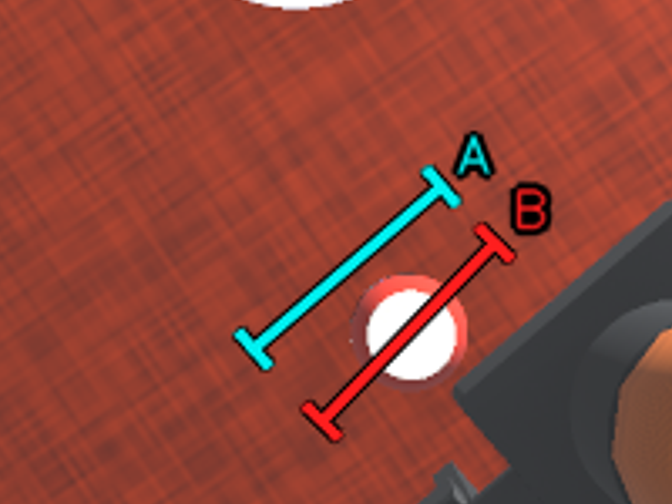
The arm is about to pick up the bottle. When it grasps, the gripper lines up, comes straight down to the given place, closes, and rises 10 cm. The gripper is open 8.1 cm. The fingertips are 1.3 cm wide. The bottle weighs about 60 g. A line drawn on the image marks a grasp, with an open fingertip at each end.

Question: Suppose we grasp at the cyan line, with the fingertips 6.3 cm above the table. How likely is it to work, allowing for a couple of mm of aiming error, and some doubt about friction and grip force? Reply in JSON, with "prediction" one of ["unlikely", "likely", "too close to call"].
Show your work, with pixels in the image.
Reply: Open fingertips: (253, 349) and (441, 186)
Way in: clear.
Between the pads: nothing. They close 0.6 cm to the side of it.
Answer: {"prediction": "unlikely"}
